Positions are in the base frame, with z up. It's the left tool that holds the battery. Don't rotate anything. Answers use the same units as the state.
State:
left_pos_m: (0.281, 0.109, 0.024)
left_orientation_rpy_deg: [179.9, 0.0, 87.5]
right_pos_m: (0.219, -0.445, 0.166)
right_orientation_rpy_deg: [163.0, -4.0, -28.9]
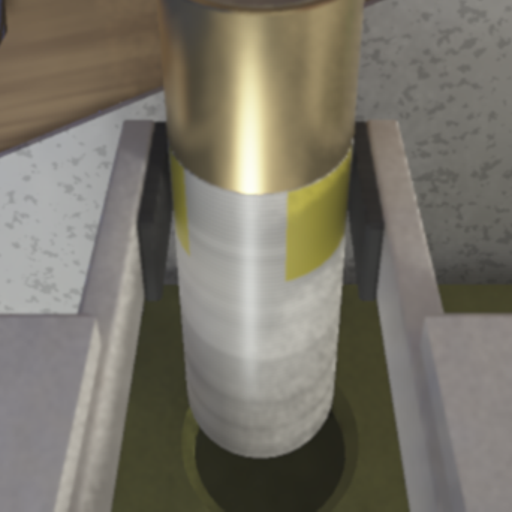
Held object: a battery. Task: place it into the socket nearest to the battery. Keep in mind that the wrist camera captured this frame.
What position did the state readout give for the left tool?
(0.281, 0.109, 0.024)
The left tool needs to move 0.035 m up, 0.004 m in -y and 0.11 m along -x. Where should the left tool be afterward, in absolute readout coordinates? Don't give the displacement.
(0.171, 0.105, 0.059)
